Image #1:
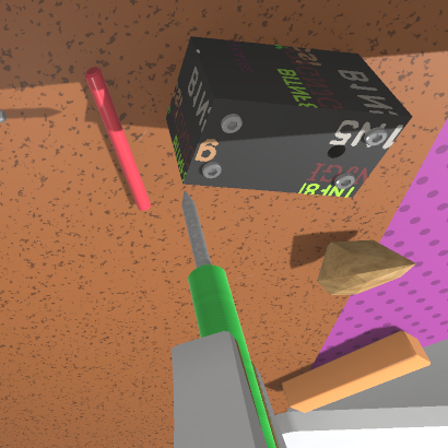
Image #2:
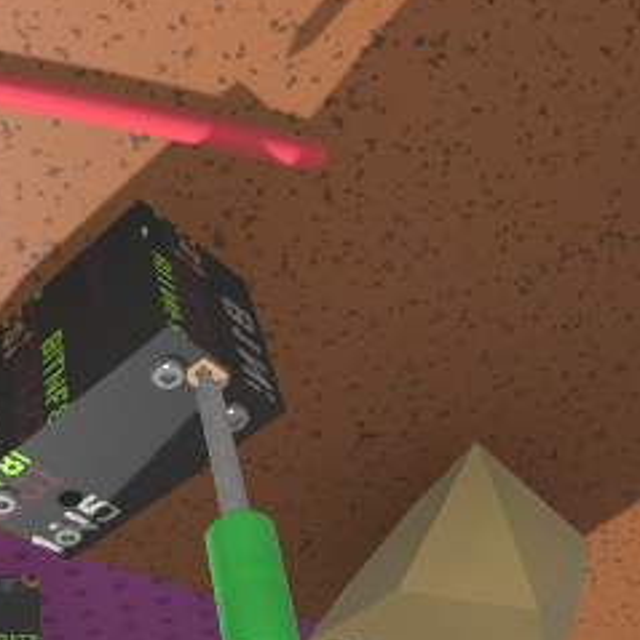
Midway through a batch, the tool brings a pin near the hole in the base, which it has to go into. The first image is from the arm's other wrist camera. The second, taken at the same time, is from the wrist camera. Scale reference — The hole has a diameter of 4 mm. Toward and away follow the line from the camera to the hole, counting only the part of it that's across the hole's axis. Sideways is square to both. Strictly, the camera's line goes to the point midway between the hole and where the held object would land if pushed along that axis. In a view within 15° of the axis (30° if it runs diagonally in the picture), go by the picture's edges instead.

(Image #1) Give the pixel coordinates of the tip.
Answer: (184, 191)
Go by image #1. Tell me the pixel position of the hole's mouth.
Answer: (336, 151)
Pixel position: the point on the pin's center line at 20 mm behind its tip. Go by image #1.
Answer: (201, 256)
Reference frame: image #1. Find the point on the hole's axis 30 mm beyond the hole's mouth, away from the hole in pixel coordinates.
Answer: (396, 248)
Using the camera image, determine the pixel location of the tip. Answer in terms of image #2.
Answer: (202, 366)
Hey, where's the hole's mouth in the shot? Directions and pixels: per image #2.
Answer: (70, 498)
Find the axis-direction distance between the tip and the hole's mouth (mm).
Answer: 6
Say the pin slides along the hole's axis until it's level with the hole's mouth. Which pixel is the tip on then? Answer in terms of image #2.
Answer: (194, 331)
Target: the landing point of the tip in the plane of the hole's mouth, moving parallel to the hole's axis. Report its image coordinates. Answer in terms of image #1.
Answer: (180, 173)
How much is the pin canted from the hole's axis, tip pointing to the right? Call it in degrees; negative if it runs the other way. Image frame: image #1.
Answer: 0
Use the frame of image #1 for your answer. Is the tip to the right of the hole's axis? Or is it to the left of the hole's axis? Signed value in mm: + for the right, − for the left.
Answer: -33
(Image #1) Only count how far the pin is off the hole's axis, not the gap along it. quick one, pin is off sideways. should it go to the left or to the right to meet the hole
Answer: to the right
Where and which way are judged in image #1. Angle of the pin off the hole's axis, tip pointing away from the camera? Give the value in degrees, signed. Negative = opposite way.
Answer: 0
